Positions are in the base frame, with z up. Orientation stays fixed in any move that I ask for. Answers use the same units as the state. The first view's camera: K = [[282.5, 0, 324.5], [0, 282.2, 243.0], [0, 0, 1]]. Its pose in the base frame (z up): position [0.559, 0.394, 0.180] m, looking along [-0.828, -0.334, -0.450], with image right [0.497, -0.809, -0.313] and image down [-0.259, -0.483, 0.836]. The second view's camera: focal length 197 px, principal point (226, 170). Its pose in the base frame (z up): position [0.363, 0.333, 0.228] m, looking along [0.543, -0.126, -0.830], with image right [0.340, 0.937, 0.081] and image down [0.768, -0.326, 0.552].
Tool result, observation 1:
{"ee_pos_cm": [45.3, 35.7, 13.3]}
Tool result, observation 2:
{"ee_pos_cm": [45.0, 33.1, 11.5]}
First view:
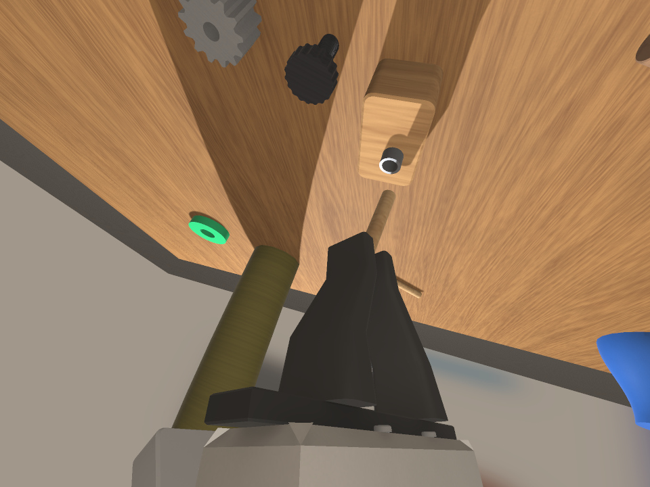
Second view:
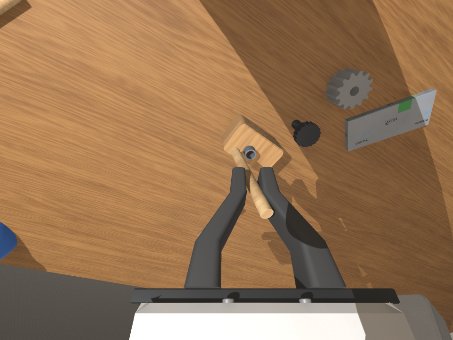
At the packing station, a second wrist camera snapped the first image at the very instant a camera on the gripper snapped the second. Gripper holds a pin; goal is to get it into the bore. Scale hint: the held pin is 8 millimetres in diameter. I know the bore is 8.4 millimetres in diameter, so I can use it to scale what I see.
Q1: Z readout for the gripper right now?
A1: 11.5
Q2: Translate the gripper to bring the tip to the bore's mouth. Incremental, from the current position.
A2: [1.2, 1.2, -0.5]
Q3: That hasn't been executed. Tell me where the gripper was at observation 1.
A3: [45.3, 35.7, 13.3]
